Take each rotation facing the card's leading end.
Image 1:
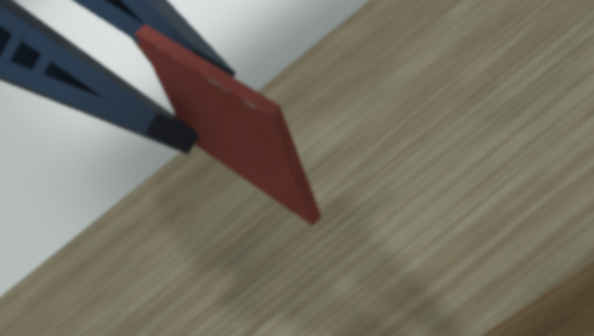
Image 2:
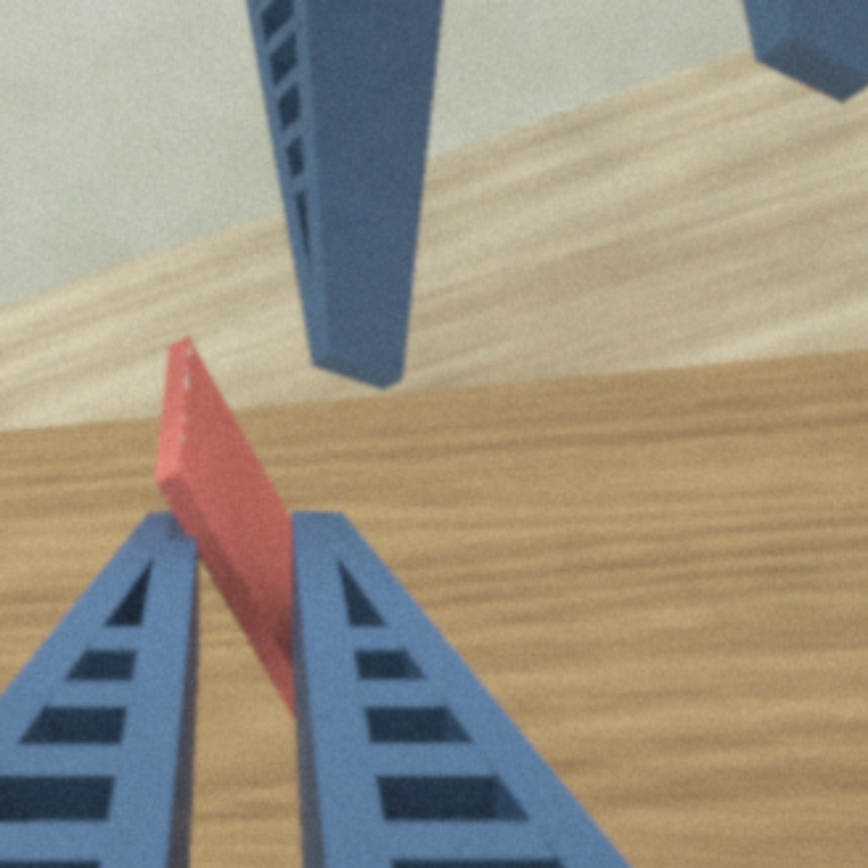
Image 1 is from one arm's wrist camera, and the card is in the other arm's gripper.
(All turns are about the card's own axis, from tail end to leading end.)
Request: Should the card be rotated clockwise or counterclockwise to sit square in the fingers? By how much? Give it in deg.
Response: 27 deg counterclockwise
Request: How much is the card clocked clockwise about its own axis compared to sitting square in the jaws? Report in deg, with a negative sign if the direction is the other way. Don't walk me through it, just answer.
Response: 27
